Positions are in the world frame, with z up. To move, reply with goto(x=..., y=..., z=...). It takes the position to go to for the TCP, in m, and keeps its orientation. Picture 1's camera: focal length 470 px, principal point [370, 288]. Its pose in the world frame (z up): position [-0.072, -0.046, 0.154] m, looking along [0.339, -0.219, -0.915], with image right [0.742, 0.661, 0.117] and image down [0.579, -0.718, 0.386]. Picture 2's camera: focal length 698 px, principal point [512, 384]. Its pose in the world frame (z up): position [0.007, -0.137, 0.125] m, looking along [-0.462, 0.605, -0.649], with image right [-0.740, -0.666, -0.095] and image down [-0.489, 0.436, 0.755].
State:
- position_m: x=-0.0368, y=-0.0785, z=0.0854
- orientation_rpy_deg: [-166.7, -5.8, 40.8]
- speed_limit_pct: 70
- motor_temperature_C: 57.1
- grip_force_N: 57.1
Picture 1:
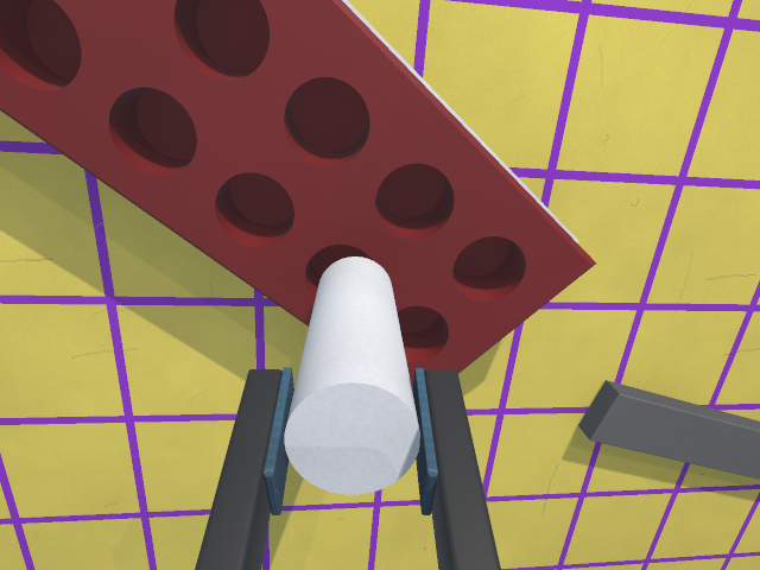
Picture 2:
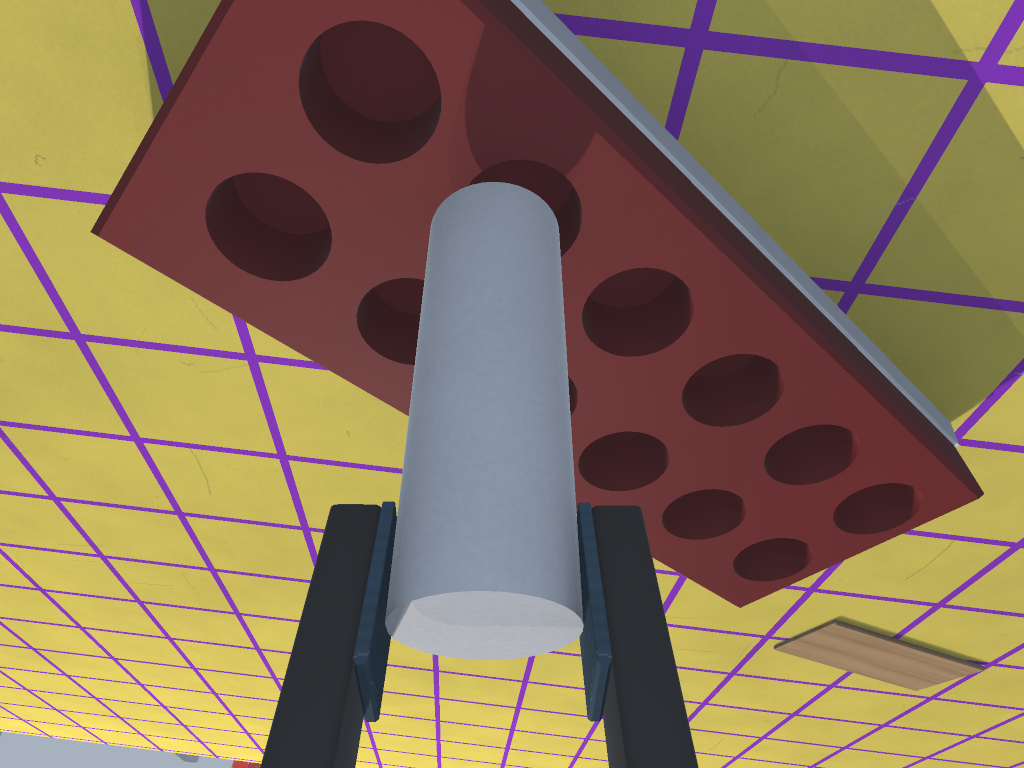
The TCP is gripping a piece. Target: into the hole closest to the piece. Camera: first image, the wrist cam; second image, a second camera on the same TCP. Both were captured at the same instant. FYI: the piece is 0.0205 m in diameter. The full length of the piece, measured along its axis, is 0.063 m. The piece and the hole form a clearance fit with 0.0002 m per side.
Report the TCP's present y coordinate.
-0.0785 m
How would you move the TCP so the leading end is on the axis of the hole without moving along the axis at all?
goto(x=-0.0404, y=-0.0806, z=0.0851)
